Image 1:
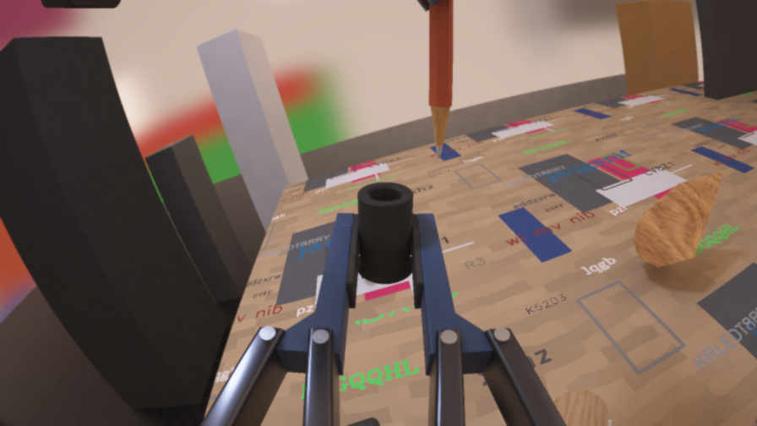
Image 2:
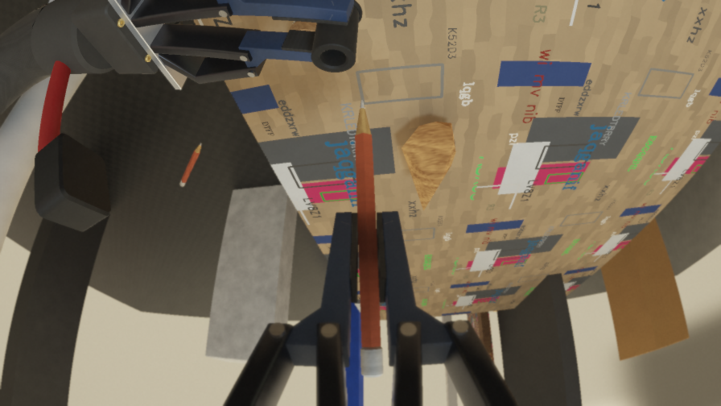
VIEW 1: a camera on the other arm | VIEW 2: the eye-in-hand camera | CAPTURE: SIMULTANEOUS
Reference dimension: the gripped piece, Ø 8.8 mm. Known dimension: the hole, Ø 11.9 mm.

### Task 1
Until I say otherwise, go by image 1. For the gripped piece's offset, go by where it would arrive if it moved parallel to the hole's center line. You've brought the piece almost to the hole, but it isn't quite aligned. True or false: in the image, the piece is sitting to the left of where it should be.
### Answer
False

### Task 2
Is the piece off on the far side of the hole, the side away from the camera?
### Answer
Yes

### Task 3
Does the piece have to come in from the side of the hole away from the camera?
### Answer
Yes

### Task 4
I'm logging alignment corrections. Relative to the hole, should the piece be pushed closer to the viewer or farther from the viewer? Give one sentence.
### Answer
It should be pushed closer to the viewer.

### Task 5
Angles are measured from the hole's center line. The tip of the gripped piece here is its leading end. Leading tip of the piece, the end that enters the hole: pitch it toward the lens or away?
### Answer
Away
